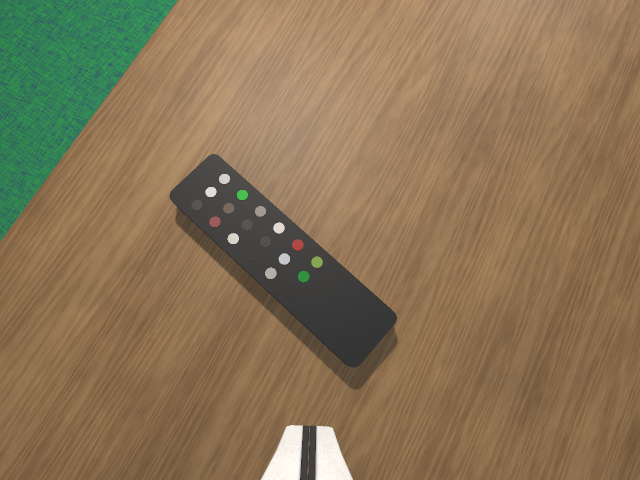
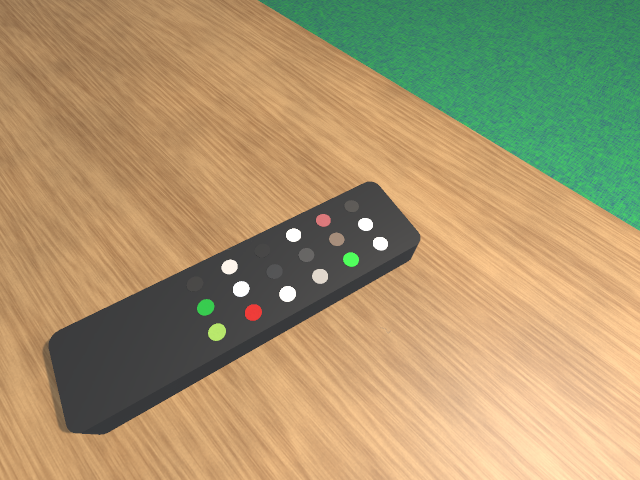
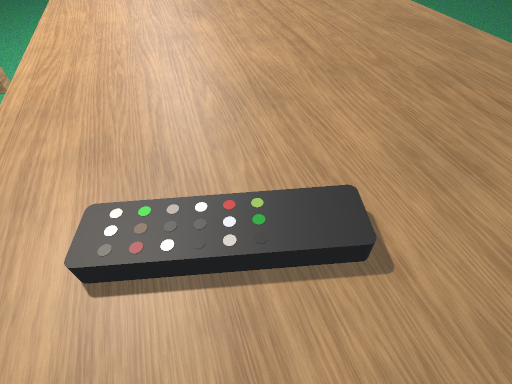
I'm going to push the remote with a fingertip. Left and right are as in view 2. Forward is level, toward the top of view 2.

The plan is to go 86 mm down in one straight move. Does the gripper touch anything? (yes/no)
no
